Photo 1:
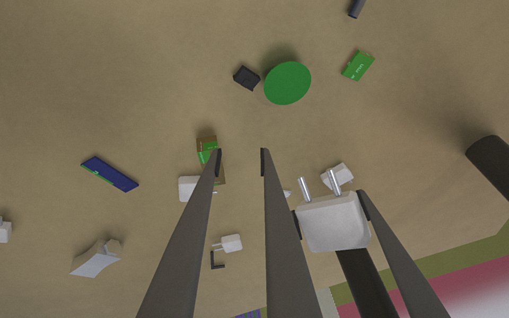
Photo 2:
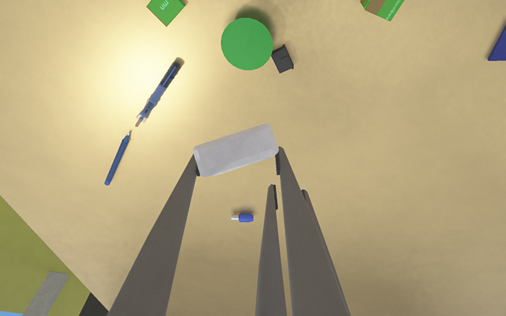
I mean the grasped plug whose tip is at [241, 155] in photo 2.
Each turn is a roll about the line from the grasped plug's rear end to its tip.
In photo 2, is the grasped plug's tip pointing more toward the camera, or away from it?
Away
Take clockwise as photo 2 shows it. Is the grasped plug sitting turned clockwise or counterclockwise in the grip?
Counterclockwise
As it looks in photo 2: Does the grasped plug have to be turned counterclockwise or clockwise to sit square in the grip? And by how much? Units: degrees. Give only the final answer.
17° clockwise
